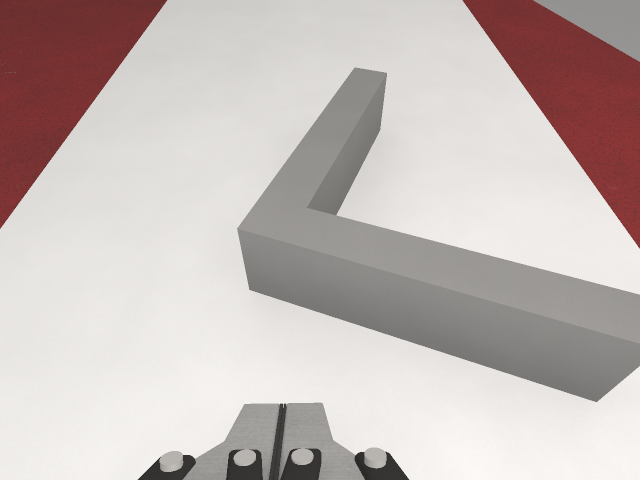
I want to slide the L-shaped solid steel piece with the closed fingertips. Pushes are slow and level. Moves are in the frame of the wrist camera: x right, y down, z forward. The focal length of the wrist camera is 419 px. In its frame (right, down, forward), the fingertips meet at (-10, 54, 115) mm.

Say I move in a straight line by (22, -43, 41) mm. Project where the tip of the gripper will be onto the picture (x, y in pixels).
(352, 269)

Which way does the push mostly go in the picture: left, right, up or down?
up

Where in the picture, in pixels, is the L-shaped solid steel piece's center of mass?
(372, 216)

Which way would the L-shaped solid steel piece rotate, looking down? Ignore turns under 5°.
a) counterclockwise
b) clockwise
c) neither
c
